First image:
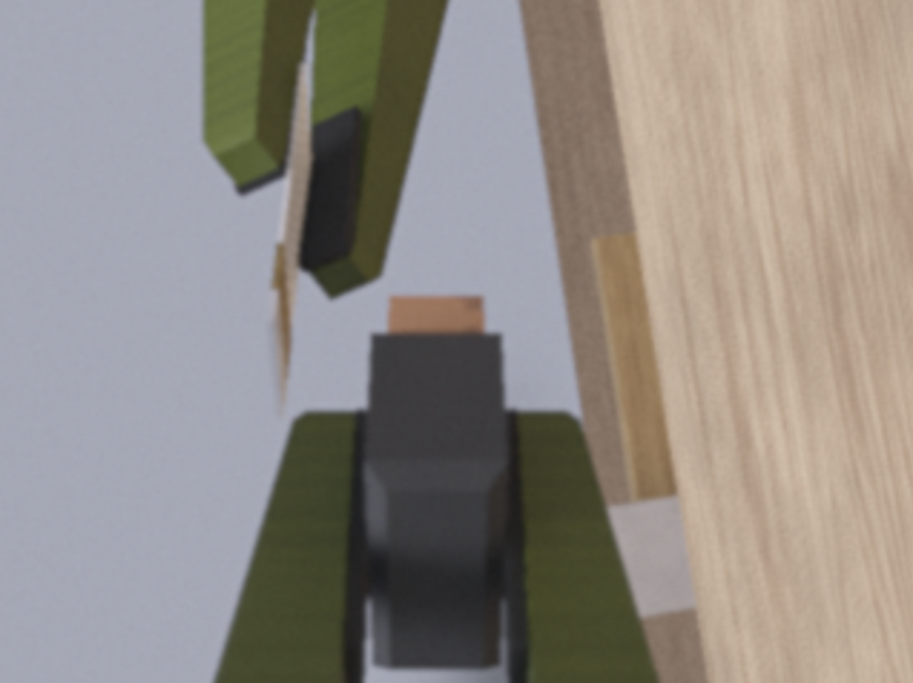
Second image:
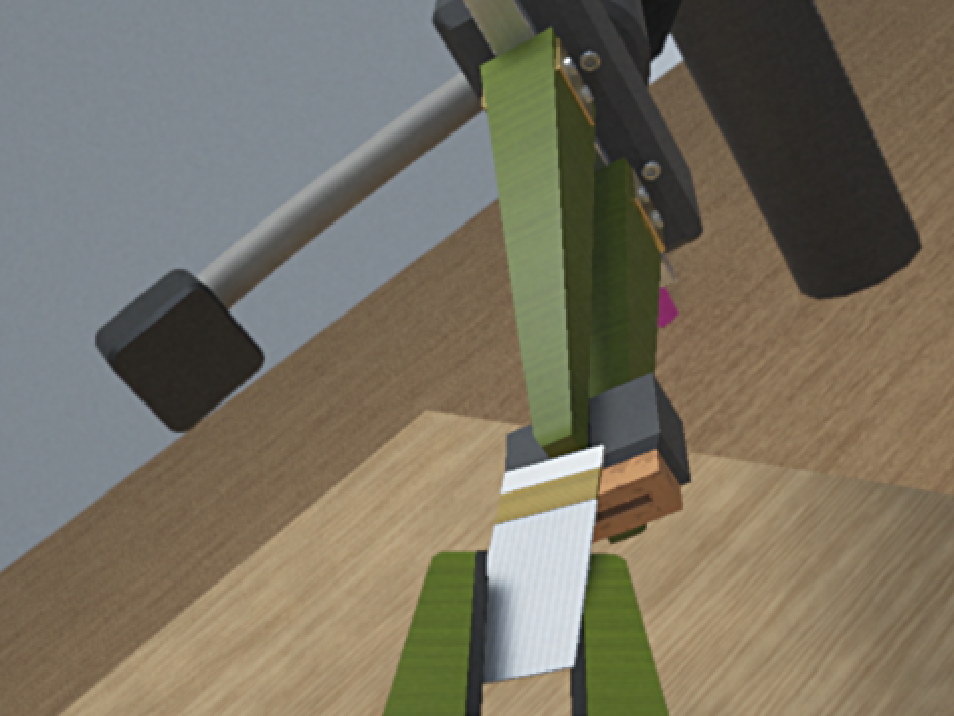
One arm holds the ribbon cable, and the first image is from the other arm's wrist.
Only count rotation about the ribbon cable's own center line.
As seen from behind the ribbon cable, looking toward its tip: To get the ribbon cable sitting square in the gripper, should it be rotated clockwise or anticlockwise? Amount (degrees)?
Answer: 31 degrees clockwise
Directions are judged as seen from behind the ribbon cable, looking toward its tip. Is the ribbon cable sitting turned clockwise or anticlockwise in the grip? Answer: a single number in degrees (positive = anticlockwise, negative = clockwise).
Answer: 31
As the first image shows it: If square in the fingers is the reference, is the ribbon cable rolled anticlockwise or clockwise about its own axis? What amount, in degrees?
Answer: 31 degrees clockwise
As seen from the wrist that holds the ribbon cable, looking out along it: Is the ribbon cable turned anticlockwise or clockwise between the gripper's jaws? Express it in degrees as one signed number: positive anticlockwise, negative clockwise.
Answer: 31
